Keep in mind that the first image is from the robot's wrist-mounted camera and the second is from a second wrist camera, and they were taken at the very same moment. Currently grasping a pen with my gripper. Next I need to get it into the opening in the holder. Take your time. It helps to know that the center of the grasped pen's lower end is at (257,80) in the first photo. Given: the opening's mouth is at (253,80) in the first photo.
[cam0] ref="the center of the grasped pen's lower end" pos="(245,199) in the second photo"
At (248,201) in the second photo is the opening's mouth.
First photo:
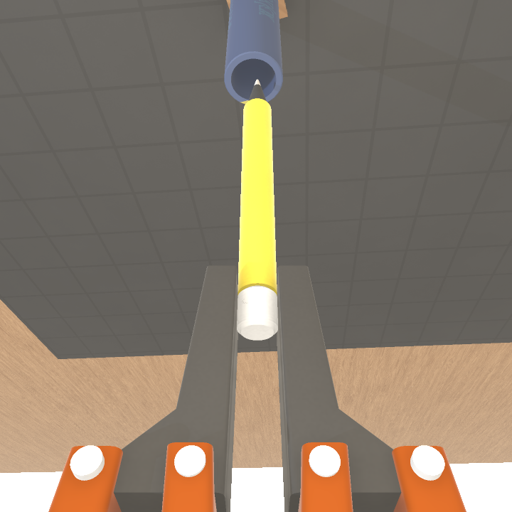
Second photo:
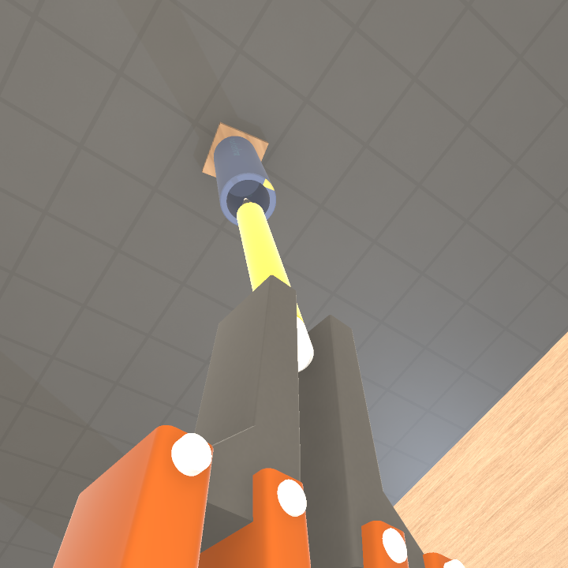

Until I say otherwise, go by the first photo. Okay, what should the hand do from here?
It's lined up and straight, so slide it straight in.
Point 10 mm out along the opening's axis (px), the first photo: (253,95)
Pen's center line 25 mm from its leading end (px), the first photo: (257,121)
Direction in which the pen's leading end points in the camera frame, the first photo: [0.00, -0.79, 0.62]
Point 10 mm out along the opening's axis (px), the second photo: (250,209)
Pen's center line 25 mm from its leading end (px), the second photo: (252,221)
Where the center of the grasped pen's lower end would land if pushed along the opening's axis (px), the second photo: (245,198)
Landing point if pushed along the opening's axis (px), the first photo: (257,80)
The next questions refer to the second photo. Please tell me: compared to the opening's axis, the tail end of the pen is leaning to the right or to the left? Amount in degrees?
0°
